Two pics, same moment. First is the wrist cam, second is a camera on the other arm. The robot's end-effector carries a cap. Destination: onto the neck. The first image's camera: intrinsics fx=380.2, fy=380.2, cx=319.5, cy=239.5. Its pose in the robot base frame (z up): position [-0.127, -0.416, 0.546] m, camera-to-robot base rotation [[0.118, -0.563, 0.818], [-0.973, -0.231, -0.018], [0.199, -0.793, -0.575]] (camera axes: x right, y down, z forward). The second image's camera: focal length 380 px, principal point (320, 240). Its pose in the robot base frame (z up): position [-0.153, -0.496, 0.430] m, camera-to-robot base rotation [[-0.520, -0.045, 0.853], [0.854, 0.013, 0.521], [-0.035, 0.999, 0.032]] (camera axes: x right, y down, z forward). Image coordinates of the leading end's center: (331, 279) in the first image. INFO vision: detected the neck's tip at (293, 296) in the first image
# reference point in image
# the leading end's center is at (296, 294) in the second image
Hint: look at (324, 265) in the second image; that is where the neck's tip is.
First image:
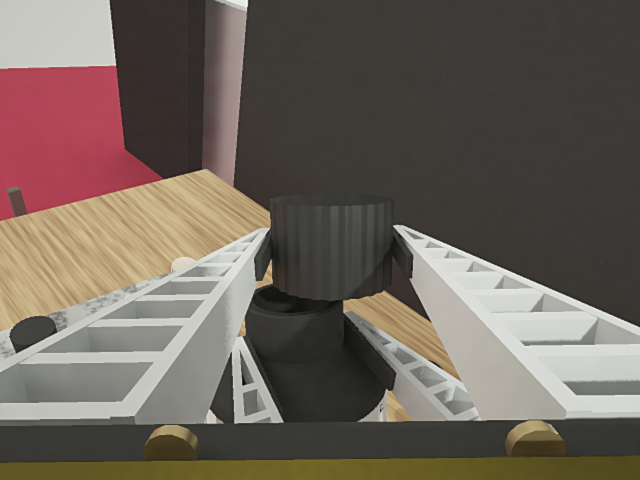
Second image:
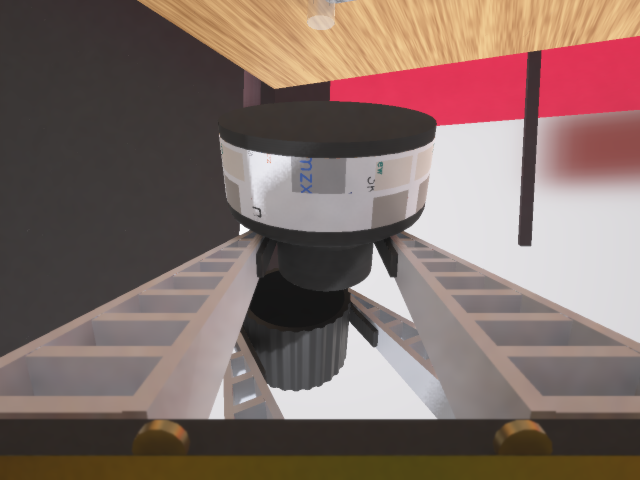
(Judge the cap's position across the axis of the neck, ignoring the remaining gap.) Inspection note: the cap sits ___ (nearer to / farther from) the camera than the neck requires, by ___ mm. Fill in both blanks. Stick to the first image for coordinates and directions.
Nearer to, 4.1 mm
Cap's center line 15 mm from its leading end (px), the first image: (331, 239)
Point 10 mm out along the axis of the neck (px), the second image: (324, 285)
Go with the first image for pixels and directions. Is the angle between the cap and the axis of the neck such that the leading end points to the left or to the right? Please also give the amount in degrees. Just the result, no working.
1 degree left
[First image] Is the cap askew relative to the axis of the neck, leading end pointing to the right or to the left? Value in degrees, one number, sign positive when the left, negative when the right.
1
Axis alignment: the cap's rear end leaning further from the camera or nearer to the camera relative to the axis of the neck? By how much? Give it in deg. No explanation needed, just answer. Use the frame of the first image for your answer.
1 degree further
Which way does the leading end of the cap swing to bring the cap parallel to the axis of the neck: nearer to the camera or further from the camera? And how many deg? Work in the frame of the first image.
1 degree further
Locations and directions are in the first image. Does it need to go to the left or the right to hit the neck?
left
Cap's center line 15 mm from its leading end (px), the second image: (296, 324)
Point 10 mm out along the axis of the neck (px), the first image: (292, 270)
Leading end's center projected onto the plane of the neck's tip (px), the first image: (332, 299)
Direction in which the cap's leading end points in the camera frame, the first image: [0.01, 0.98, 0.21]
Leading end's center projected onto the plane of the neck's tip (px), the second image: (295, 278)
